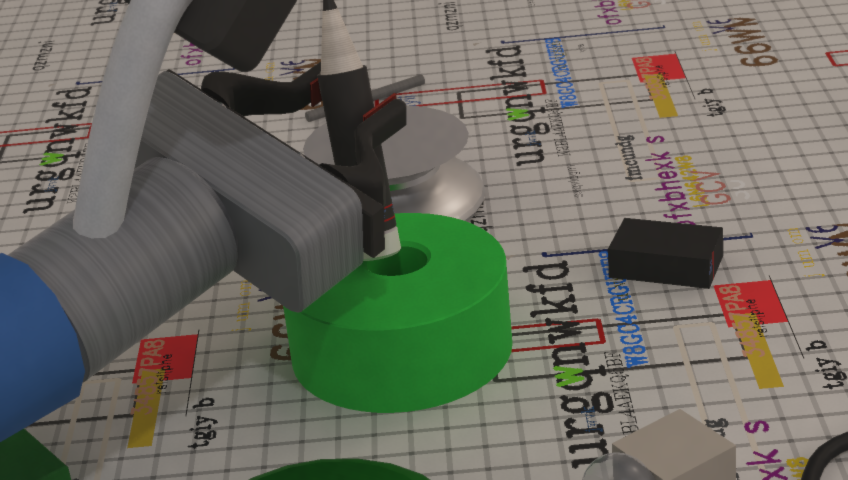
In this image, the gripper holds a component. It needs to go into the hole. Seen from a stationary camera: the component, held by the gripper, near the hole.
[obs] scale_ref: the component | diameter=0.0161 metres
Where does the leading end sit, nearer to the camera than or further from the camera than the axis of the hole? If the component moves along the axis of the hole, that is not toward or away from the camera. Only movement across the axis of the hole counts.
nearer
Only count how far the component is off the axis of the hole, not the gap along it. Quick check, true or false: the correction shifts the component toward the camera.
False
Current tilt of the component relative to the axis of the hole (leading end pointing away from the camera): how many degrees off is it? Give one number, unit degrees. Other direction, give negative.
-18
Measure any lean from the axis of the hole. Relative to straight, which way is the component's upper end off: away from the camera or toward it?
Its upper end is off away from the camera.
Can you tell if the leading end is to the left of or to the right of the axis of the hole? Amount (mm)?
left, 6.1 mm
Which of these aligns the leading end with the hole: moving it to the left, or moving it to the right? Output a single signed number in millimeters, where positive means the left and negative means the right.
-6.1
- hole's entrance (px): x=396, y=258
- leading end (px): x=377, y=255
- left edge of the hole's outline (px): x=366, y=261
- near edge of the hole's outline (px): x=398, y=273
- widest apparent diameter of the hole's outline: 61 px
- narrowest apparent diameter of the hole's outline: 30 px
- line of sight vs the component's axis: 78 degrees
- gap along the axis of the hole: 2.5 mm
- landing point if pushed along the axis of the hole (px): x=378, y=261
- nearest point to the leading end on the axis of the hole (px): x=395, y=251
